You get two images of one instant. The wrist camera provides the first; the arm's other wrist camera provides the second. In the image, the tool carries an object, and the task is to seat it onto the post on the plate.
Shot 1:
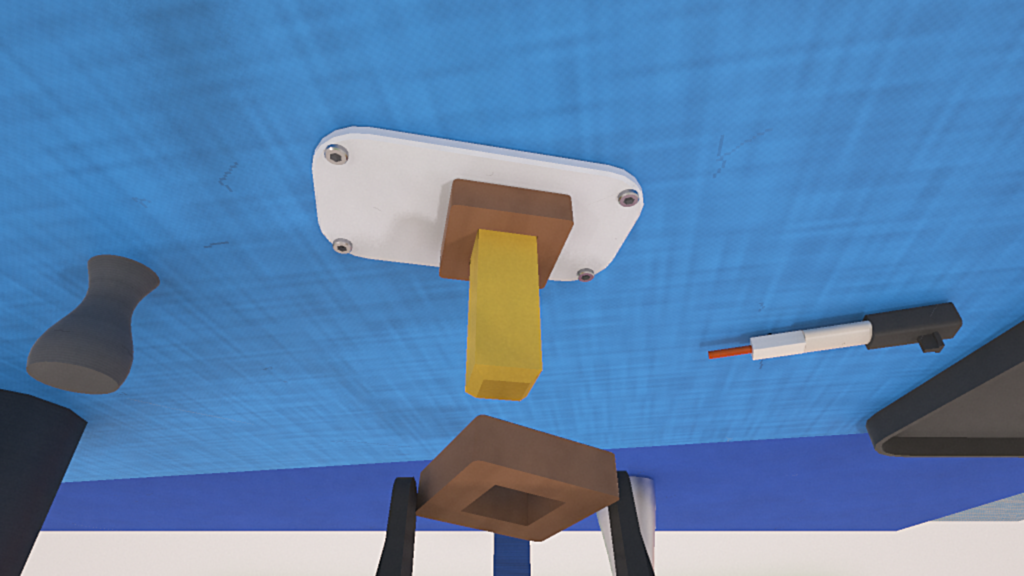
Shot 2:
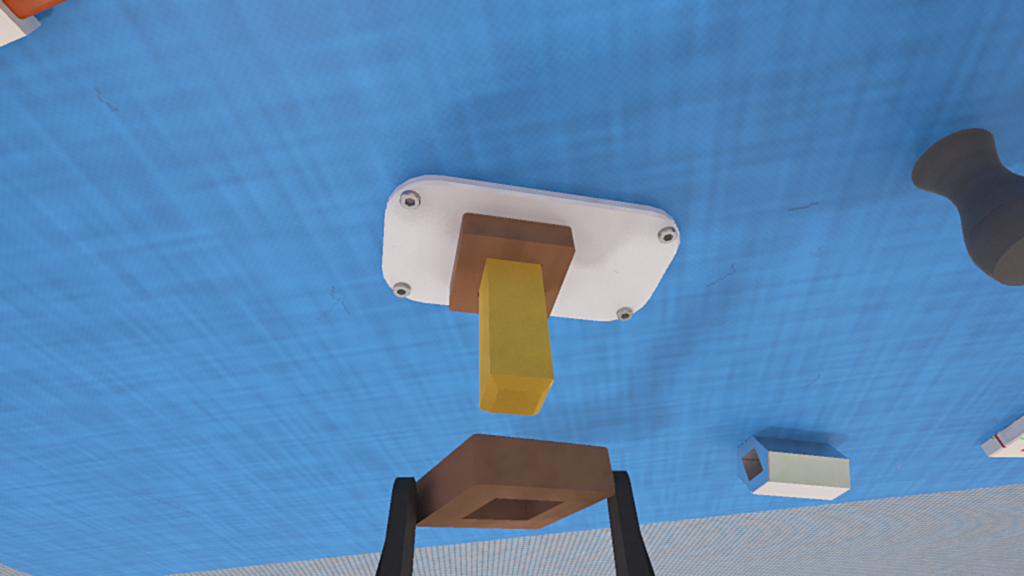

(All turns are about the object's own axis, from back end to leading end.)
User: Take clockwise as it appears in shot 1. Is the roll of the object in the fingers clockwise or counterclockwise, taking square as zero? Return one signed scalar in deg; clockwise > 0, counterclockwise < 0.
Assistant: 29
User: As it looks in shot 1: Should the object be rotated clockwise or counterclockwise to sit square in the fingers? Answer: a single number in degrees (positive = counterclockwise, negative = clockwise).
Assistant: 29
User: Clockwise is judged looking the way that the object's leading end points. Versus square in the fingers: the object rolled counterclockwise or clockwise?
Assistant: clockwise
